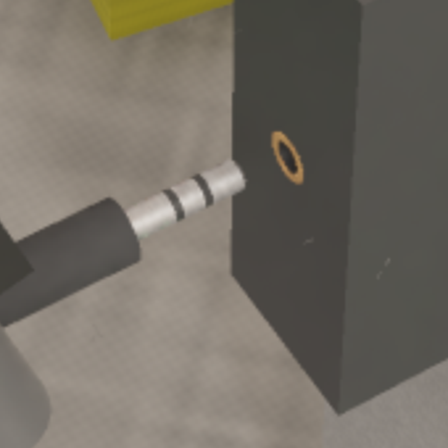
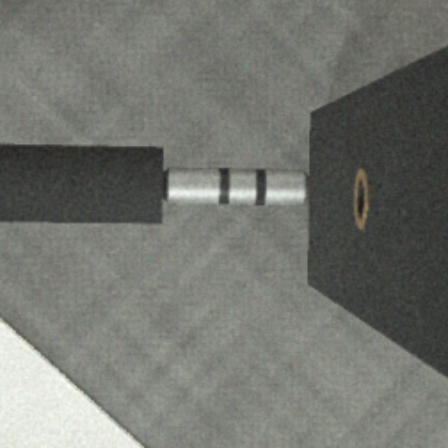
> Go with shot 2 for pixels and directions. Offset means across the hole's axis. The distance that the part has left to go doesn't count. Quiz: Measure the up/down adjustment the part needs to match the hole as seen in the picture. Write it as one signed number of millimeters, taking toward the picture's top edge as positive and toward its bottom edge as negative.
-1.0 mm
